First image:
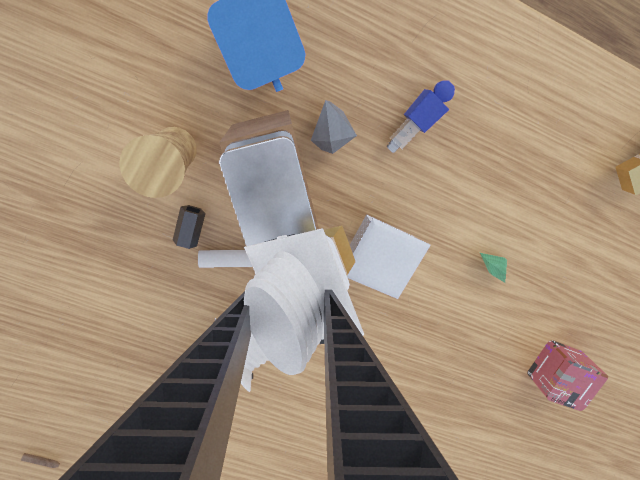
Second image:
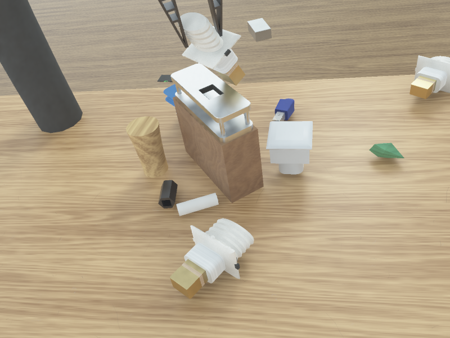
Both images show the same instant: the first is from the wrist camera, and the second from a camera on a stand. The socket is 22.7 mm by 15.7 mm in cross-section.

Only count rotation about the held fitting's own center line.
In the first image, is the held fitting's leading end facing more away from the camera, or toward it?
Away
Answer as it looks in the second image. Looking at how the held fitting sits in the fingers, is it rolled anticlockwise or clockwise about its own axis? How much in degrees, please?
Anticlockwise, 24°
